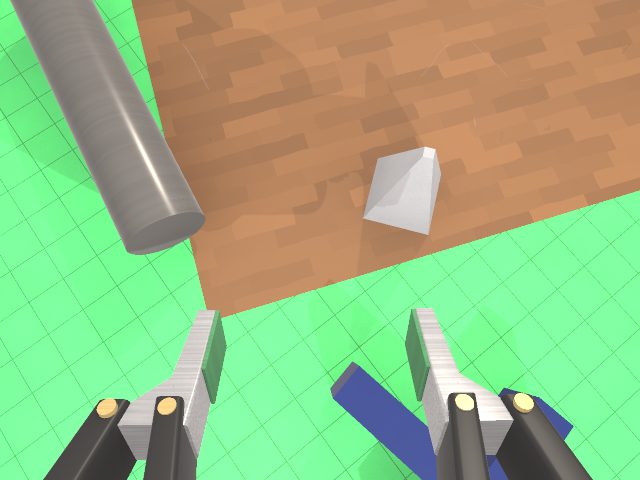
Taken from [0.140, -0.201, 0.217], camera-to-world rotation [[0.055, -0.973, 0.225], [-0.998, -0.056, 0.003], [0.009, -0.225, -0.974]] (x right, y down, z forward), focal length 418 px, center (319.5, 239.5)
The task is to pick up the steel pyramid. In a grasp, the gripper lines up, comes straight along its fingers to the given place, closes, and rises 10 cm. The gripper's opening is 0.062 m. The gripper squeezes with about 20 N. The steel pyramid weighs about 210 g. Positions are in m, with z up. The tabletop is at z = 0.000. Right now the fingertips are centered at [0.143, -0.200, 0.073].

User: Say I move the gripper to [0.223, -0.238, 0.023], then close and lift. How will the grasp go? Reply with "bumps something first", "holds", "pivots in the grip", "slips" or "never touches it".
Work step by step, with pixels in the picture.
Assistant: Open fingertips: [338, 169] and [463, 168]
Their height above the table: 0.023 m
Way in: clear.
The fingers overlap it by 0.023 m from their tips.
Width at the pads: 0.026 m
Once gripped, the pads press on it about 20° from head-on.
Weight: about 210 g
Center of mass: [408, 185]
The pads can hold that.
Answer: holds

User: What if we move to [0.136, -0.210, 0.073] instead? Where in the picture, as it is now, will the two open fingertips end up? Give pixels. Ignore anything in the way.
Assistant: [250, 351] and [437, 349]

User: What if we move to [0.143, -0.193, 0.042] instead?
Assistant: [220, 328] and [372, 327]
